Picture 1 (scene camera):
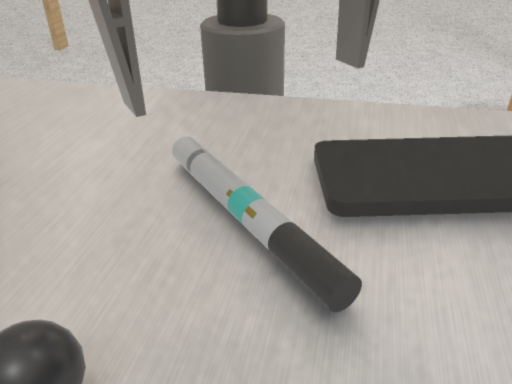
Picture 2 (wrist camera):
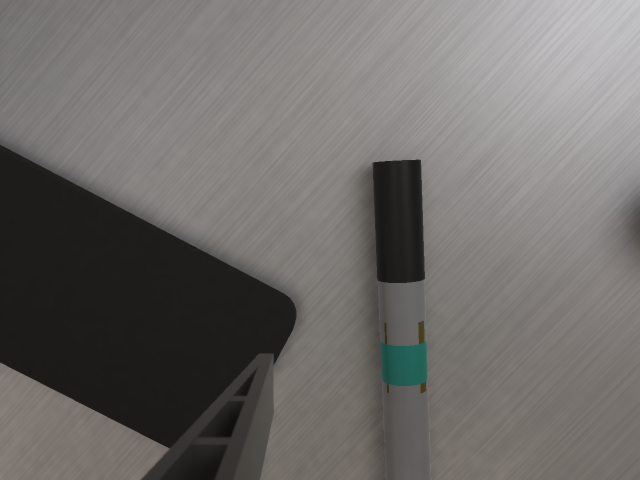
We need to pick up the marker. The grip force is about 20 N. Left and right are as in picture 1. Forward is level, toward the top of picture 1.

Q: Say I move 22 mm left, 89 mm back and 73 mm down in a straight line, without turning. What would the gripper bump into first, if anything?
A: The ball
